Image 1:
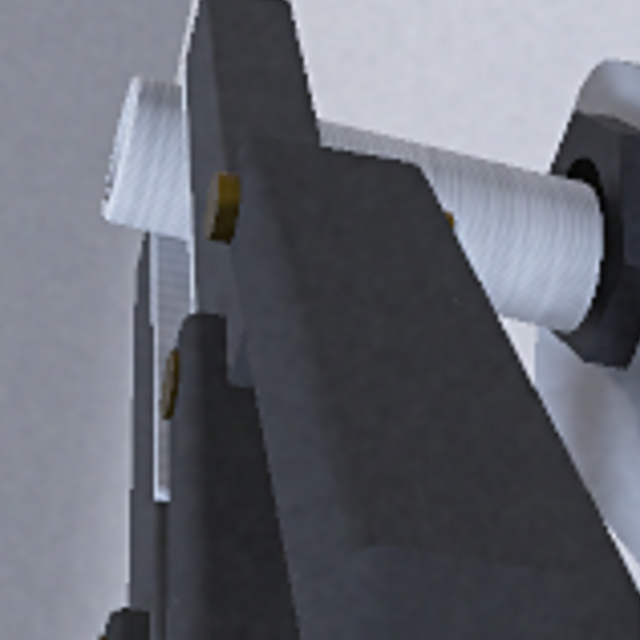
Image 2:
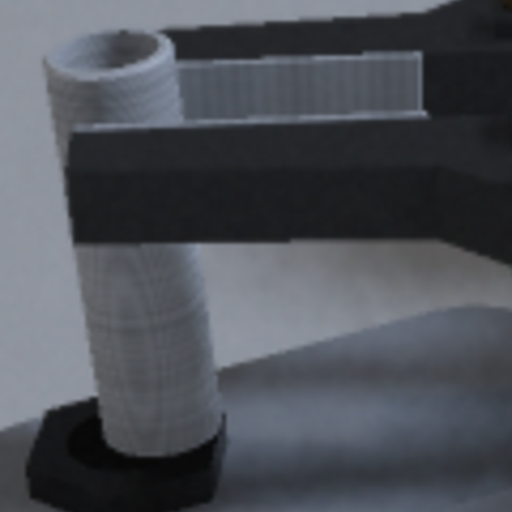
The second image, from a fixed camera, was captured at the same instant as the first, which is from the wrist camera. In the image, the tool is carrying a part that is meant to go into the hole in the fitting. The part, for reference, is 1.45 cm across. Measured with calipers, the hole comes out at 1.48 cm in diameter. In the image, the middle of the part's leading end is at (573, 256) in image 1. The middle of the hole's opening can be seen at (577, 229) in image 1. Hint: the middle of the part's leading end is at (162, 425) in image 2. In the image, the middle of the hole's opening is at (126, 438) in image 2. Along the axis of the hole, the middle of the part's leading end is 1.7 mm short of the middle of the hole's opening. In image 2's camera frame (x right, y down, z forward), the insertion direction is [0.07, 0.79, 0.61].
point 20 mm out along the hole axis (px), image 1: (391, 194)
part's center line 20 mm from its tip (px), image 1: (382, 209)
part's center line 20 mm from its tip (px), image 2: (140, 277)
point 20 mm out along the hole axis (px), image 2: (109, 293)
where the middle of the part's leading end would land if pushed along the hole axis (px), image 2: (164, 437)
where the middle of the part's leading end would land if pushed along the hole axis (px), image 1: (589, 259)
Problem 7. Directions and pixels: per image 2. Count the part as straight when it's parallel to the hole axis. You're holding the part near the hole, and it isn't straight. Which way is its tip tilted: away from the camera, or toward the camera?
toward
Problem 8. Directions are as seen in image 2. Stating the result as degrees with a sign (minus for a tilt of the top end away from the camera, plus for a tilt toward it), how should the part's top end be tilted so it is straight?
+2°
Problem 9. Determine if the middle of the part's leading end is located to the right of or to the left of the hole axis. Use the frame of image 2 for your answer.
right
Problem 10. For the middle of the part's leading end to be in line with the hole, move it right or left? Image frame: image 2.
left
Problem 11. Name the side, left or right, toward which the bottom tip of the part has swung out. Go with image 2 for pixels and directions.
right
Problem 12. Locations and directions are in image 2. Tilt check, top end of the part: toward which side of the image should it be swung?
Right
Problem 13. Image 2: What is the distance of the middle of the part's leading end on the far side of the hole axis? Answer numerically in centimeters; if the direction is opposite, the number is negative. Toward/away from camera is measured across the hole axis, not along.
-0.06
